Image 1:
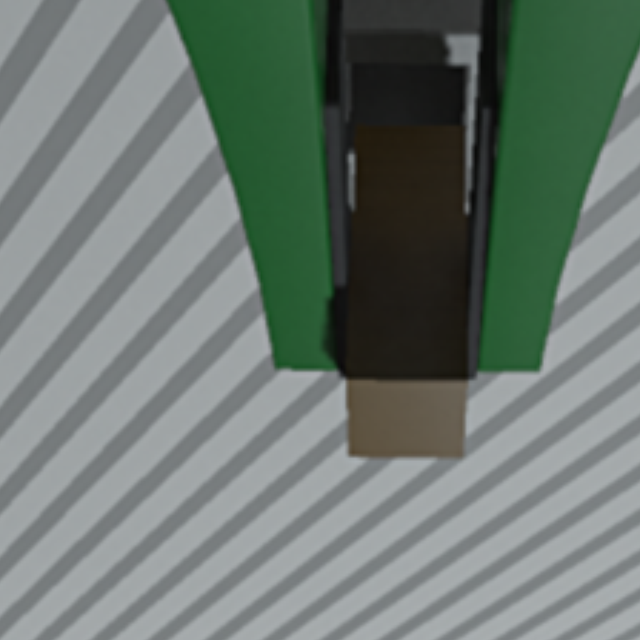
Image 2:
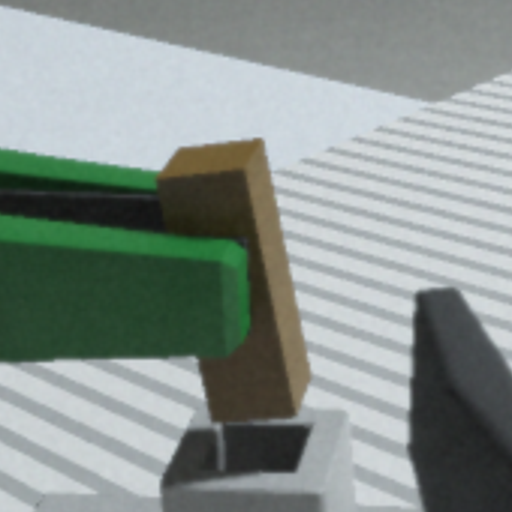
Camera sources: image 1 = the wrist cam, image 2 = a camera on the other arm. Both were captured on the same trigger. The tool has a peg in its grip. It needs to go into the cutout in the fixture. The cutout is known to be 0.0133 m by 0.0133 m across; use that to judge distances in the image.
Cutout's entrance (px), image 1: (406, 110)
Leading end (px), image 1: (410, 168)
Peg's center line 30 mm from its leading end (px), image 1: (407, 374)
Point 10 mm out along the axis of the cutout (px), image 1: (404, 180)
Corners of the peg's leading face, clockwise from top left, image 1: (355, 124), (466, 125), (462, 209), (357, 208)
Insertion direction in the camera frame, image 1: [0.02, -0.91, 0.42]
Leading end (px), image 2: (262, 399)
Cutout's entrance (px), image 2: (256, 445)
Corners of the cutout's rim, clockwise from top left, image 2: (221, 421), (311, 423), (294, 471), (199, 468)
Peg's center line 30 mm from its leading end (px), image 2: (219, 200)
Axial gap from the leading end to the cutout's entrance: 7 mm
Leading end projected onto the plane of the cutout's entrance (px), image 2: (266, 443)
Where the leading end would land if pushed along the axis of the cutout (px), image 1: (411, 119)
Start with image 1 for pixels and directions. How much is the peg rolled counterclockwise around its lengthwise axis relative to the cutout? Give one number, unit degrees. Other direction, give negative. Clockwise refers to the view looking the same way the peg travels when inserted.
0
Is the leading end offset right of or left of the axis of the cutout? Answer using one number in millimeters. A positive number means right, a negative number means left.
1
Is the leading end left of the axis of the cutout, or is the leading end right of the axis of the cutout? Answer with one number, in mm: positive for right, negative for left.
1
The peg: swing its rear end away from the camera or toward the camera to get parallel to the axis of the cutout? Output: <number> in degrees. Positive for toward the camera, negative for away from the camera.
-6
